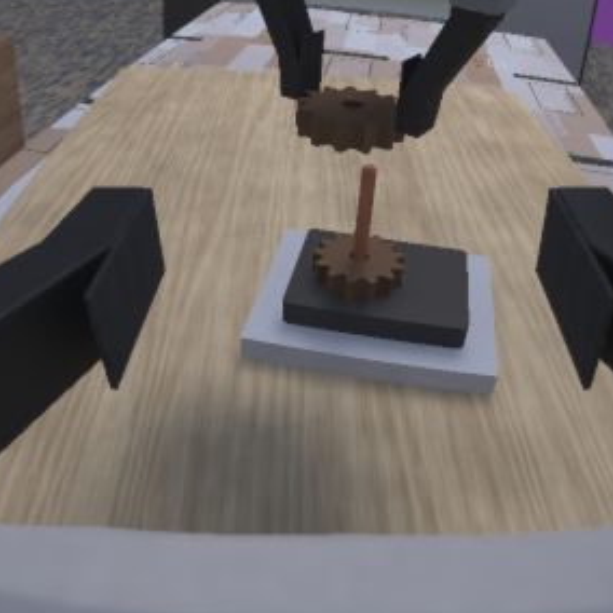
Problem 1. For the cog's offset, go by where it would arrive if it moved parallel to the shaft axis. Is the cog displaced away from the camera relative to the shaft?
No
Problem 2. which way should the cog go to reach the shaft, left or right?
right
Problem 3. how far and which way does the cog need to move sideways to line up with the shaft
10 mm right
